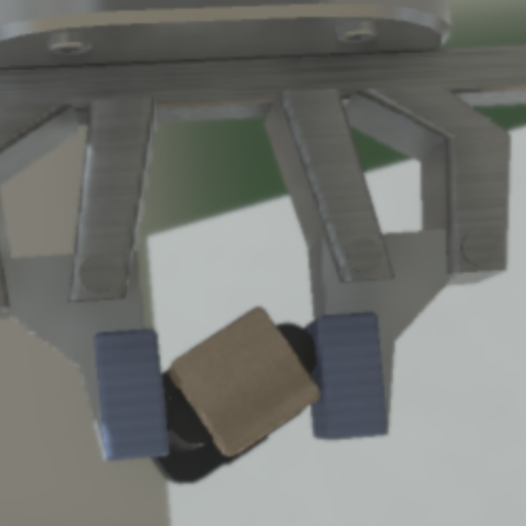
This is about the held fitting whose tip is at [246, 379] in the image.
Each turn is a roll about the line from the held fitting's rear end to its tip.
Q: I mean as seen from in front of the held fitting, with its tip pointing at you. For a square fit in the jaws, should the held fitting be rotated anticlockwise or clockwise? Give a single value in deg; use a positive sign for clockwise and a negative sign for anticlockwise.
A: 29
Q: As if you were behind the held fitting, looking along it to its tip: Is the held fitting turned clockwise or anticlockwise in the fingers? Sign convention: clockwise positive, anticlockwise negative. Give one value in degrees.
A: 29
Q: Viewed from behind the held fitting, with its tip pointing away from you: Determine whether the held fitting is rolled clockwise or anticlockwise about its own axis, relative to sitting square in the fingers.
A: Clockwise
